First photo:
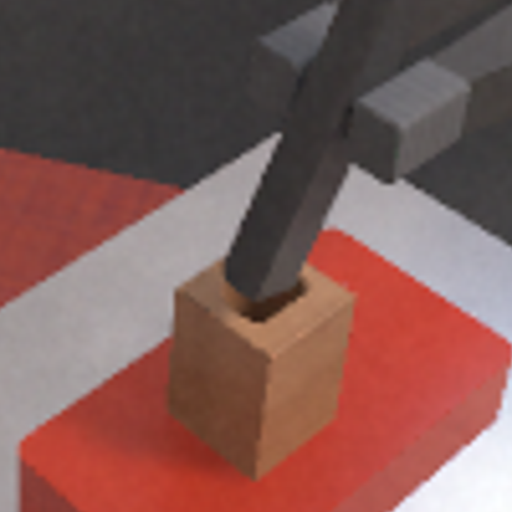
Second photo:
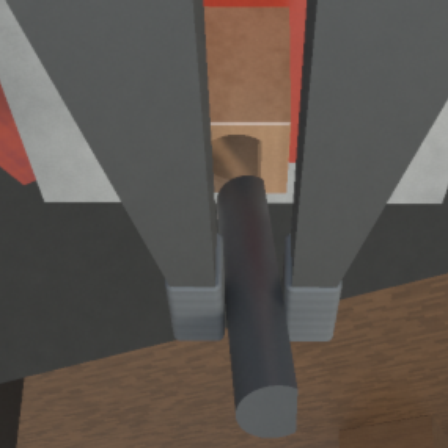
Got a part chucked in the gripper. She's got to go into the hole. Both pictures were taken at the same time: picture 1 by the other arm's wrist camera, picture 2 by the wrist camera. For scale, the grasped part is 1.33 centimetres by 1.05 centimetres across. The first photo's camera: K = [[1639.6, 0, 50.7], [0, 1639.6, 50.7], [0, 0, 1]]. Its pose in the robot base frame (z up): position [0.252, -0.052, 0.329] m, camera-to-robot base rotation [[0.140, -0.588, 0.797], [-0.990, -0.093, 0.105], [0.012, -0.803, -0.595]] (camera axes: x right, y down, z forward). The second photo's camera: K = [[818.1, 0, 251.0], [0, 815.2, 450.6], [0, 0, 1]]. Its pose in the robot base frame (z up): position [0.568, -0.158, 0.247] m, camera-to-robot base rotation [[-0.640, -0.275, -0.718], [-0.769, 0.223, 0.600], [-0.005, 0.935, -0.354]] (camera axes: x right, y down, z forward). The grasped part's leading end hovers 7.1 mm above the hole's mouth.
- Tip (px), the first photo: x=258, y=281
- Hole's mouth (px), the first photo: x=265, y=290
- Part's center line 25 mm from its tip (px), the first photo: x=314, y=160
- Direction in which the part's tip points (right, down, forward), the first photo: [-0.31, 0.85, 0.44]
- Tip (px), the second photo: x=246, y=202
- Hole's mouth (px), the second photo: x=237, y=160
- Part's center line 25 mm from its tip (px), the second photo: x=256, y=274
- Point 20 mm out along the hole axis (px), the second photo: x=236, y=238
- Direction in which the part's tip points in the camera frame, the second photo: [-0.08, -0.77, 0.63]
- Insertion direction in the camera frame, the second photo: [0.01, -0.94, 0.35]
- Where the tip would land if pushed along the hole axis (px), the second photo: x=246, y=176
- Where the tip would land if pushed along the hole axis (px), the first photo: x=254, y=310

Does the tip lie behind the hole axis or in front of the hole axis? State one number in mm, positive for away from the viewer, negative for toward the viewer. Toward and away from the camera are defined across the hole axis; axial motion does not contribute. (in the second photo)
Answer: +5

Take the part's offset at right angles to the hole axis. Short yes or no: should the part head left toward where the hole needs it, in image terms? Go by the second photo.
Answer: Yes

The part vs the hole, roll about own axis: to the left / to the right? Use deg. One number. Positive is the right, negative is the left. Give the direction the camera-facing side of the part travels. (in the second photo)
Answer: 0

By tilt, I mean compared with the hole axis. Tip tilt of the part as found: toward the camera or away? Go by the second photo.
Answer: As found, the tip is tilted 19° away from the camera.

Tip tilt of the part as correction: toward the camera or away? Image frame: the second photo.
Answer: As correction, the tip should be tilted 19° toward the camera.

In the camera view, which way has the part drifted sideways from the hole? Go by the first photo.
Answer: To the left

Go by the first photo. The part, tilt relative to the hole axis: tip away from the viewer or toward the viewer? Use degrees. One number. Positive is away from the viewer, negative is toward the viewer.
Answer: -12

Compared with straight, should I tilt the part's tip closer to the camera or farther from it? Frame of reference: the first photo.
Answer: Farther from the camera.
